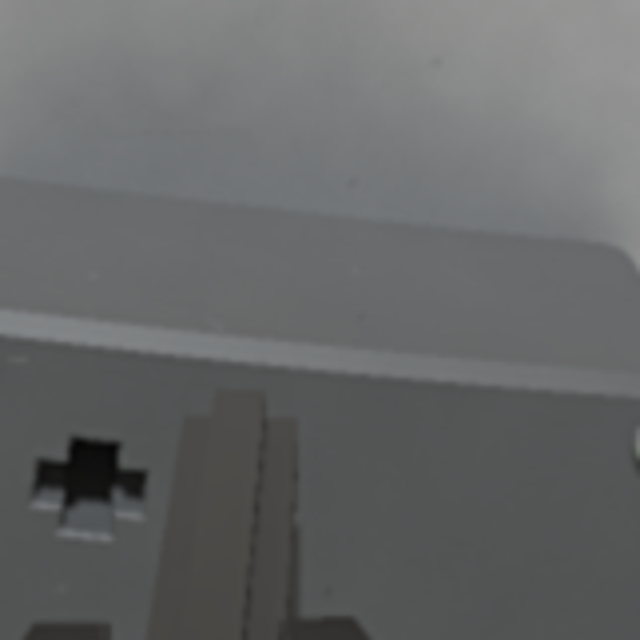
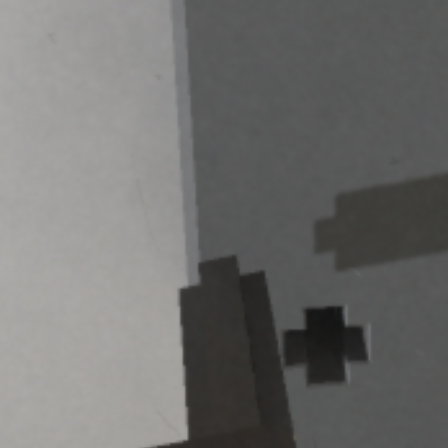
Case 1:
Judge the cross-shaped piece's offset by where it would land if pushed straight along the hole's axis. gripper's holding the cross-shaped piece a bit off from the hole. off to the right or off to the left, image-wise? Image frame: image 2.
to the left

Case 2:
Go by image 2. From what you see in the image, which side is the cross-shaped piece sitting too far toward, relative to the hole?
The left

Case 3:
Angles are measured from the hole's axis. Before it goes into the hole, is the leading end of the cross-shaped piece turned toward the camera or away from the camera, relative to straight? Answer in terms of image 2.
toward

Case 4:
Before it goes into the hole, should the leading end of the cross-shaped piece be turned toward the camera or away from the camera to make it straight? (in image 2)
away

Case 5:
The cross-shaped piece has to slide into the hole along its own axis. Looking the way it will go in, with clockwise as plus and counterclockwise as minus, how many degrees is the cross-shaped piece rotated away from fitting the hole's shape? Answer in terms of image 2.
-7.9°

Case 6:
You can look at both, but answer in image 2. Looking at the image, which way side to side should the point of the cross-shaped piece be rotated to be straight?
Right

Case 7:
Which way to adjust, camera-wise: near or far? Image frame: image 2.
Far.
